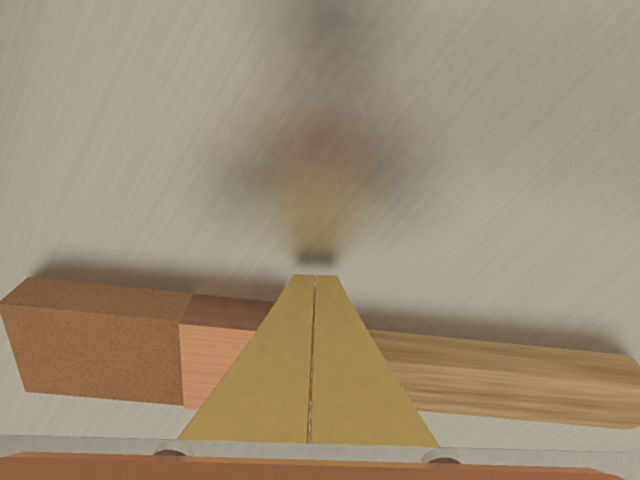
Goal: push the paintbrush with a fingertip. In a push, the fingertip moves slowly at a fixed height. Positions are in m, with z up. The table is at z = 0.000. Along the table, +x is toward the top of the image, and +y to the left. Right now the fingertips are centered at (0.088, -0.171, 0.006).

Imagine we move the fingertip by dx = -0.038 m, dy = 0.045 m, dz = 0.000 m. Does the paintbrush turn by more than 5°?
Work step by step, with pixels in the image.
The push goes from (315, 282) to (167, 385).
In the image, it goes mostly left.
The center of mass is at (306, 362).
The push's line passes above the center of mass.
Pushing left, above the center of mass, turns it counterclockwise.
Answer: Yes
